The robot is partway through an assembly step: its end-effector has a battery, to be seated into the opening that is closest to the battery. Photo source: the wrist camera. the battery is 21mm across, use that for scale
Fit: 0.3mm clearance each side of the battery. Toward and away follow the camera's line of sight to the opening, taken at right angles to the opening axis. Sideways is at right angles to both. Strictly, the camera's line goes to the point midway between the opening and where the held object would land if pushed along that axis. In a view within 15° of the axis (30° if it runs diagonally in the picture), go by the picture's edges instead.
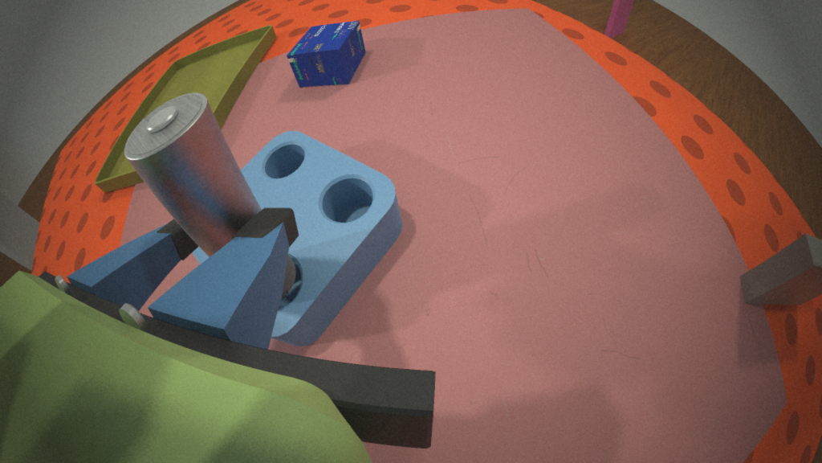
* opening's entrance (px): [274, 281]
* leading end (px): [269, 276]
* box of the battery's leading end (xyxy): [244, 252, 295, 303]
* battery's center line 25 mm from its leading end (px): [240, 240]
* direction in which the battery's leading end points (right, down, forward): [-0.02, 0.55, 0.83]
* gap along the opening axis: 4 mm
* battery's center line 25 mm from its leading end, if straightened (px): [231, 248]
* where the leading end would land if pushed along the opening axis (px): [275, 280]

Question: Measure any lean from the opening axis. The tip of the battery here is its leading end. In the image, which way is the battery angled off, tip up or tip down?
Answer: Tip down

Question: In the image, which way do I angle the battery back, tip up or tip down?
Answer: Tip up

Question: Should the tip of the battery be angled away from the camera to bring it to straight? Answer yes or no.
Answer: no
